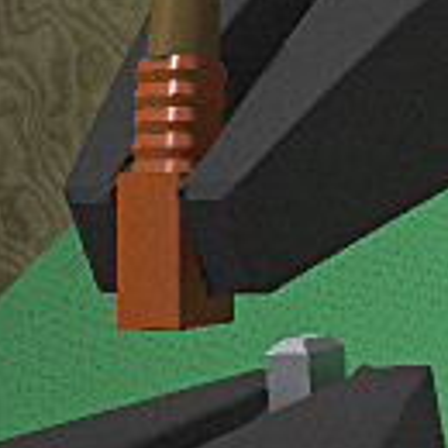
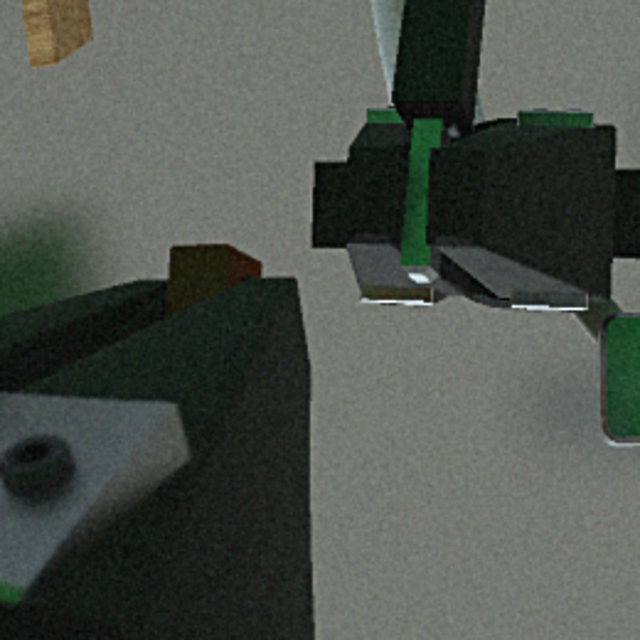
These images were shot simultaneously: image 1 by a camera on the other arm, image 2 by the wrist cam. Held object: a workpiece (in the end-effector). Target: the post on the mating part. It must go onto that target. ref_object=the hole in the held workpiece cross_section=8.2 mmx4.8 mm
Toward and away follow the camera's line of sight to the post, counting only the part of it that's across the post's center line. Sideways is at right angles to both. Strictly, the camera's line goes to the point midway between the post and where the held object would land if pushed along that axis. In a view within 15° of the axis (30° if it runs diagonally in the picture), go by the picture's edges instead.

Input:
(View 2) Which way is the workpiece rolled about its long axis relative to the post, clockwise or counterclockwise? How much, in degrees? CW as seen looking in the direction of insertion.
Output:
0 degrees

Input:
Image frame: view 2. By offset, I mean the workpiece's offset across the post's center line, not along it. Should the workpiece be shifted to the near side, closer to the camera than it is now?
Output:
No

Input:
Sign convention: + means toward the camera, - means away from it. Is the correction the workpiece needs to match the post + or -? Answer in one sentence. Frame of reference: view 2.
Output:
The correction is -.

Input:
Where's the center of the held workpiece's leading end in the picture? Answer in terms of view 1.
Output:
(177, 325)

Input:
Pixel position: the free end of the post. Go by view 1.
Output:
(304, 337)

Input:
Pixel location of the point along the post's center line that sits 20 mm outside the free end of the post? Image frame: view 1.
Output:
(297, 120)

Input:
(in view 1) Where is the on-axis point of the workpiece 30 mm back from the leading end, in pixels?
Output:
(182, 60)

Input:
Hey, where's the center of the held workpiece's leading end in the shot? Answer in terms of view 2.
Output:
(218, 253)

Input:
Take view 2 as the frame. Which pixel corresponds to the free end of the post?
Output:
(419, 278)

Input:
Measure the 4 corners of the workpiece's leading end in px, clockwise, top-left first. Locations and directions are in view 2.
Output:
(168, 244), (228, 242), (264, 262), (208, 263)

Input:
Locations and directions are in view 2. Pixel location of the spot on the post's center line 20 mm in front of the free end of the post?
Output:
(411, 410)

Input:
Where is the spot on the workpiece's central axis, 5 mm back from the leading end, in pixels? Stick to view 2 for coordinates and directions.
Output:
(215, 289)

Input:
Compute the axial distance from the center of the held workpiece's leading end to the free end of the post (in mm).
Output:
0.7 mm

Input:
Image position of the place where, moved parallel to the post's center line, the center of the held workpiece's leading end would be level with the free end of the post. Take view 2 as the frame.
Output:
(218, 249)

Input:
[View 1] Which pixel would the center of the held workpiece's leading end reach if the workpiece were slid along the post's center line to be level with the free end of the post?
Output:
(177, 331)

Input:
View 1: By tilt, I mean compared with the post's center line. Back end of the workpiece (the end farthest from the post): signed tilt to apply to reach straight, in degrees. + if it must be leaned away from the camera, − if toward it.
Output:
2°

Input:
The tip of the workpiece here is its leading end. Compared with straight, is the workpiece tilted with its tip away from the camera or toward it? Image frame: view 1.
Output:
It's tilted with its tip away from the camera.
